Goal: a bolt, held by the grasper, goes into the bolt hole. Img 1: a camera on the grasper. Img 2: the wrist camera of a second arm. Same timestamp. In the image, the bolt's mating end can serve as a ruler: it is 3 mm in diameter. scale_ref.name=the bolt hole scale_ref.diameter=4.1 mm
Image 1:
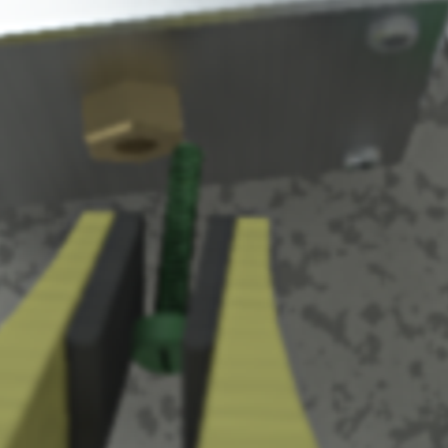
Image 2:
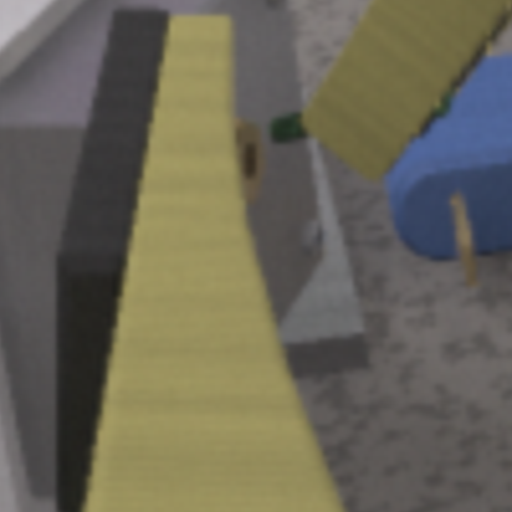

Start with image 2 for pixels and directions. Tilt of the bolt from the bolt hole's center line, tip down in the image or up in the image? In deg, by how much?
Hard to tell from this view: probably between 7.0° up and 22.0° down. I'd look again from closer, or from another side.

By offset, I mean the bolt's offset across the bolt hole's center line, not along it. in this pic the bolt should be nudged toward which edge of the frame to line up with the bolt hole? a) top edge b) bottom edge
b

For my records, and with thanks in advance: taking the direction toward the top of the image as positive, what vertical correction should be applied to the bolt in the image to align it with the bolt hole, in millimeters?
-3 mm

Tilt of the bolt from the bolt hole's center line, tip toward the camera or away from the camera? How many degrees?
Can't tell exactly from this view: somewhere between 13.0° away and 42.0° away. A closer look or another angle would help.

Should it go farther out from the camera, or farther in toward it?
Farther in toward the camera, 4 mm.

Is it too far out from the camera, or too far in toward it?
Too far out from the camera, 4 mm.
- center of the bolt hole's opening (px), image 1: (136, 146)
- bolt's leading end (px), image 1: (187, 152)
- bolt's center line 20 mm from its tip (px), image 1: (166, 348)
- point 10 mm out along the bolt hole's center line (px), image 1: (145, 252)
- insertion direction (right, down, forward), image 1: [-0.12, -0.94, 0.32]
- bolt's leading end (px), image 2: (276, 131)
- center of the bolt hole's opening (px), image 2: (250, 161)
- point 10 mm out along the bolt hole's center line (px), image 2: (339, 163)
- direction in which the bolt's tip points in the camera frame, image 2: [-0.76, 0.25, 0.60]
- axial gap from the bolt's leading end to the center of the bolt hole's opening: 2 mm
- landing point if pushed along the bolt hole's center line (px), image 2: (262, 131)
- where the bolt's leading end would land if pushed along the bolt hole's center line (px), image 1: (185, 135)
